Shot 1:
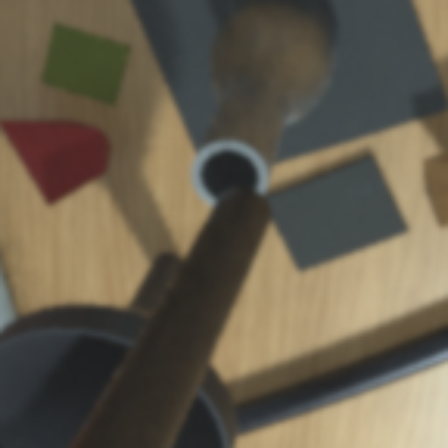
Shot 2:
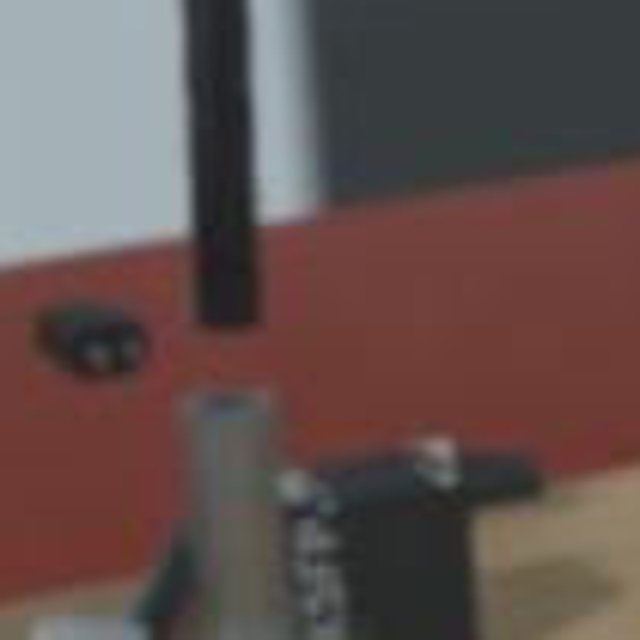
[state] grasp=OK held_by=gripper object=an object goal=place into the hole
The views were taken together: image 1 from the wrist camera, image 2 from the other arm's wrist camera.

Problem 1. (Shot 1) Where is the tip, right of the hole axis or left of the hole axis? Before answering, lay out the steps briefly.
Tip at (242, 213), hole at (229, 176)
Gap along the axis ≈ 12.2 mm
Pushed straight in, it lands at (253, 181)
Its miss has a component of 23.9 px right
Scale that way ≈ 5.65 px/mm
Offset = 23.9 / 5.65 = 4.2 mm
=> right
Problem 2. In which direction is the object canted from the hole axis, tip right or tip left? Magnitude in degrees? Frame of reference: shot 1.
right, 3 deg
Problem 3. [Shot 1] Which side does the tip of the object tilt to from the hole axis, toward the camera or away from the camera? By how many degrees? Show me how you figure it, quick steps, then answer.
If it were straight, the object would be seen about 29° from end-on
It's seen about 26° from end-on
Its rear end leans 29 - 26 = 3° toward the camera, so its tip points away from the camera
=> away, 3 deg
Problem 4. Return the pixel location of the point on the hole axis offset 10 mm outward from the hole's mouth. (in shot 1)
(219, 202)
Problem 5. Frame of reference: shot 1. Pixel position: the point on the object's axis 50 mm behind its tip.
(163, 368)
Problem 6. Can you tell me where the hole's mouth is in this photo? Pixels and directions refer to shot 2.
(226, 402)
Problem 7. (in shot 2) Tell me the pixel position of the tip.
(228, 326)
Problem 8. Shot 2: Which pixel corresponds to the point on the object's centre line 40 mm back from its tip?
(217, 45)
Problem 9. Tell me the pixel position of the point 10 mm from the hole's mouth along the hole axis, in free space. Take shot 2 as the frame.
(219, 335)
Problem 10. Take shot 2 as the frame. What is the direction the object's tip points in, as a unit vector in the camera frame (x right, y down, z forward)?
[0.05, 1.00, 0.09]
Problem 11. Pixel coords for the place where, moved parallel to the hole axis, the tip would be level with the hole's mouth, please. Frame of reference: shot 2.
(236, 408)
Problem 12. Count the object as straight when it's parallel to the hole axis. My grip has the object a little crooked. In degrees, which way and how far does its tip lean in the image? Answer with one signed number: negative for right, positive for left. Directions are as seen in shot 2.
3°
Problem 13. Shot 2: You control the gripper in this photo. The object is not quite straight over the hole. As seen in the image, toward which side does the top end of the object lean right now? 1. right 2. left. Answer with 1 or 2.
1
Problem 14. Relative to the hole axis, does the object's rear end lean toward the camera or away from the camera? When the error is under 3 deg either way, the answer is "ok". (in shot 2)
away
